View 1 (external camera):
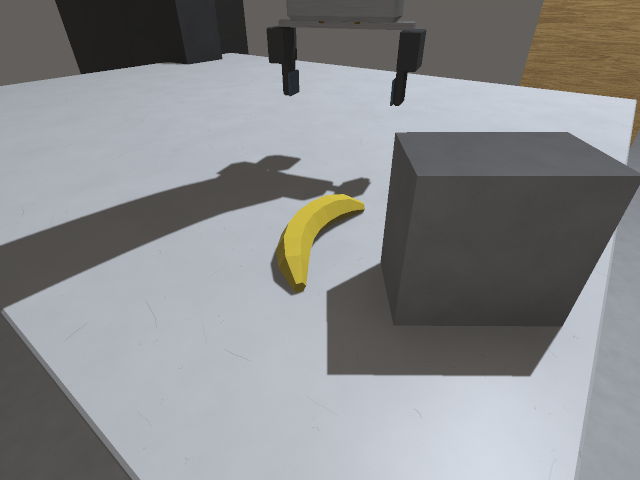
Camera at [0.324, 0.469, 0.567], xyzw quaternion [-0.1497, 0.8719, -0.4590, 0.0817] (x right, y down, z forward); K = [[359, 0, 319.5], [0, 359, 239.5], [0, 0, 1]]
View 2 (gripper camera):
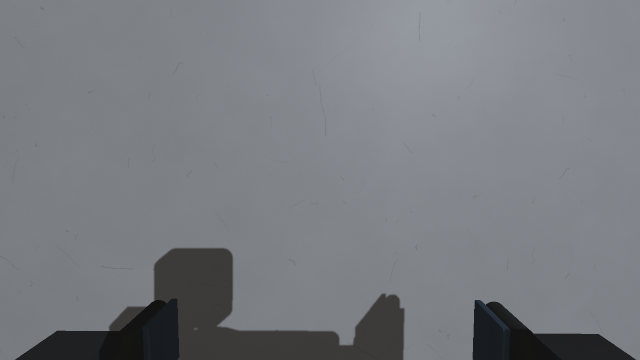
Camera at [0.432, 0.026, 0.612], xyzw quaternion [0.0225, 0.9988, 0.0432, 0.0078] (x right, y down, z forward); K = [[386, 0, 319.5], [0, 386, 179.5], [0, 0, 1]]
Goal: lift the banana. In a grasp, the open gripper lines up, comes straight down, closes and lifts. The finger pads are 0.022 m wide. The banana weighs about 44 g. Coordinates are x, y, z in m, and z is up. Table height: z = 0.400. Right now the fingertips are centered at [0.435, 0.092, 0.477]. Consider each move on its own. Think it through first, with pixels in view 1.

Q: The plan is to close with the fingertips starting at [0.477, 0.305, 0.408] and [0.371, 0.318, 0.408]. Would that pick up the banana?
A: Open fingertips: [197, 261] and [331, 308]
Their height above the table: 0.008 m
Way in: clear.
The fingers overlap it by 0.002 m from their tips.
They only catch its edge, so the first finger pushes it aside.
Answer: No

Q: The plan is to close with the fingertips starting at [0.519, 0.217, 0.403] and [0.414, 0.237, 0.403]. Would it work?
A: Open fingertips: [216, 202] and [312, 232]
Their height above the table: 0.003 m
Way in: a finger hits the banana at [312, 214].
Answer: No.
